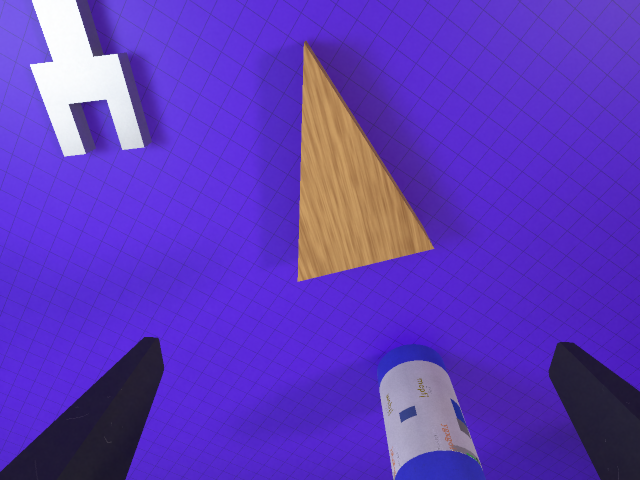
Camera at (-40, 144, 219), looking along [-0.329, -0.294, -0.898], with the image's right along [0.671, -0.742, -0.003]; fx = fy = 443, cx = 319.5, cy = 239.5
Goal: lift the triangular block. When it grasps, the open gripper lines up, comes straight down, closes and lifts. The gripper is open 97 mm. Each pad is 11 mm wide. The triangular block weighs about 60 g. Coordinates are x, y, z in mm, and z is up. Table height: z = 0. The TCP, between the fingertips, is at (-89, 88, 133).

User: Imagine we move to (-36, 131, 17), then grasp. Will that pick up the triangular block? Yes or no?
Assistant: Yes

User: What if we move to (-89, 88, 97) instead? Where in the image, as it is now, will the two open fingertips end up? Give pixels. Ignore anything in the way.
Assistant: (198, 276) and (499, 280)
